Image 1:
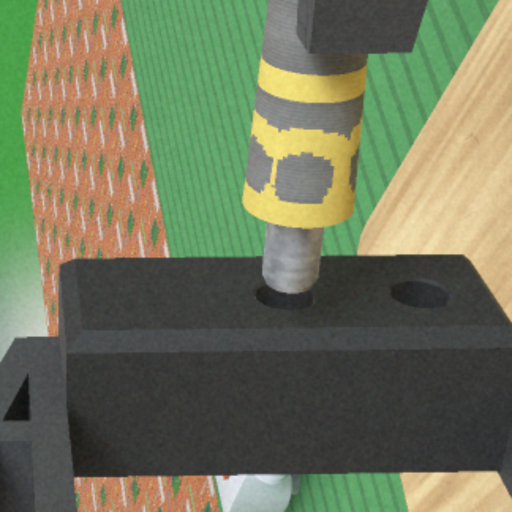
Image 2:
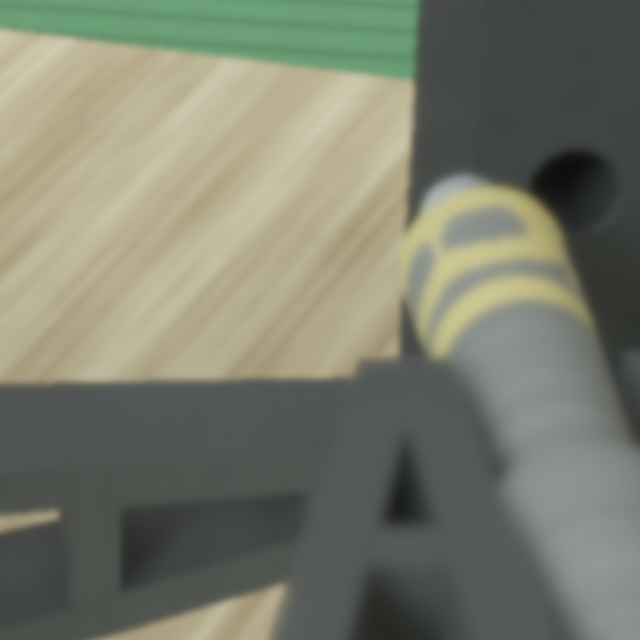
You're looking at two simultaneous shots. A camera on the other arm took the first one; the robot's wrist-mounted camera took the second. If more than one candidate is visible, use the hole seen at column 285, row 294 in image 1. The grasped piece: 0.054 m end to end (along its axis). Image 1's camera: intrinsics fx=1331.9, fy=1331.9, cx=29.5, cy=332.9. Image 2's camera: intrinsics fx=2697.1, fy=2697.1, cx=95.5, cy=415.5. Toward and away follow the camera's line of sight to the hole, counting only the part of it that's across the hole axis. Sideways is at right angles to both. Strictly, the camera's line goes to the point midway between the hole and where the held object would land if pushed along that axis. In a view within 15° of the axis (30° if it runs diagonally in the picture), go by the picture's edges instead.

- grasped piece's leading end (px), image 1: (289, 281)
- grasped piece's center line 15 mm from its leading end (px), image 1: (306, 127)
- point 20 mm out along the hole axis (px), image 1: (306, 101)
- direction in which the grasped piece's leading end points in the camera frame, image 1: [0.00, 0.86, 0.51]
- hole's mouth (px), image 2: (574, 193)
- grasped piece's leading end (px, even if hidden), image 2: (460, 208)
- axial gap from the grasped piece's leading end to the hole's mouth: 5.9 mm
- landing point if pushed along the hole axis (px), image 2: (446, 170)
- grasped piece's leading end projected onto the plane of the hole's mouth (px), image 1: (283, 337)
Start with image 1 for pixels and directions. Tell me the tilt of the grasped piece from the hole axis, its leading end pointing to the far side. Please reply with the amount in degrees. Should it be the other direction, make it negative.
0.0
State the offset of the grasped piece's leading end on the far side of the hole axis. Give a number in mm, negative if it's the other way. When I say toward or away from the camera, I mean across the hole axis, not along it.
-8.4
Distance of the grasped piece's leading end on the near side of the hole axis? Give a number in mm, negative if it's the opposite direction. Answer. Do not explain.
8.4
